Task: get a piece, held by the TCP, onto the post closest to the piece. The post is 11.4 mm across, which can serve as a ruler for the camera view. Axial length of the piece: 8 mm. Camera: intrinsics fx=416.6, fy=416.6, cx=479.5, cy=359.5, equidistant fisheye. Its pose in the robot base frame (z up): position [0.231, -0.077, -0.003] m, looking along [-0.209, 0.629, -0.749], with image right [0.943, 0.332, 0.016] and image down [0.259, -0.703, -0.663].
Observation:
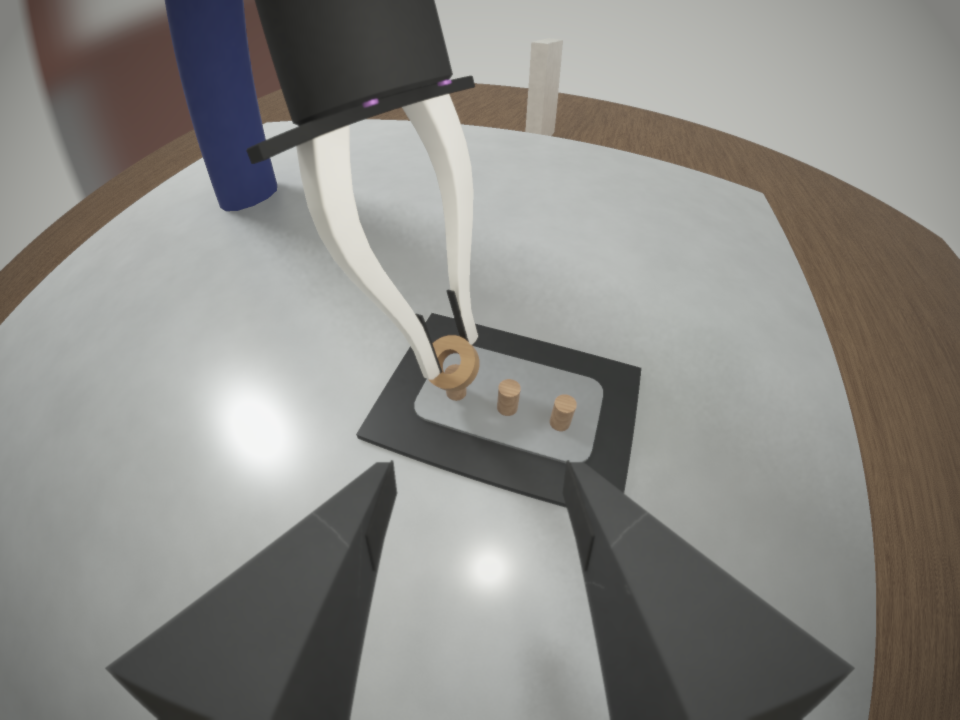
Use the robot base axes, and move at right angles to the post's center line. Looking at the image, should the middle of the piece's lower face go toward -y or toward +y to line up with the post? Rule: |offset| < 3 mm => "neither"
neither

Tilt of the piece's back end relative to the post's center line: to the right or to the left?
left

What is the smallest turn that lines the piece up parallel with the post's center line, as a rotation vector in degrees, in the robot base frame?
[-30, 10, 0]

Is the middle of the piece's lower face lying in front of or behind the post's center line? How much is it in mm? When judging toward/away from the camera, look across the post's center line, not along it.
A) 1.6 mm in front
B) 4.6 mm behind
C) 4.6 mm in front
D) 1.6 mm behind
A

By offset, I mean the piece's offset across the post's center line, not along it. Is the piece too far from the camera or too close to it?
Too close to the camera, by 1.6 mm.

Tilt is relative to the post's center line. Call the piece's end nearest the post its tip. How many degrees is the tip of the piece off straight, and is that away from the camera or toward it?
25°, away from the camera

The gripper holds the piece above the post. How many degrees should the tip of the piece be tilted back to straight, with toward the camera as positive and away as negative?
+25°

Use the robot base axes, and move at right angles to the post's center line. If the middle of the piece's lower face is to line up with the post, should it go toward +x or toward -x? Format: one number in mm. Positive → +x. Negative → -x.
-0.3

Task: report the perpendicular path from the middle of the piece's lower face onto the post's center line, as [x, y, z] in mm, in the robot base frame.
[-0.3, 1.7, 0.0]

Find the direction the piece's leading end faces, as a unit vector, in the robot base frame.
[0.16, 0.50, -0.85]
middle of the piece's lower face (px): [454, 365]
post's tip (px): [455, 372]
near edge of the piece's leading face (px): [459, 390]
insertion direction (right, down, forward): [-0.02, 0.66, 0.75]
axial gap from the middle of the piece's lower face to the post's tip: 7.5 mm
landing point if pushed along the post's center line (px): [454, 374]
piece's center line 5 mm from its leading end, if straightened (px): [454, 358]
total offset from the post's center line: 1.7 mm
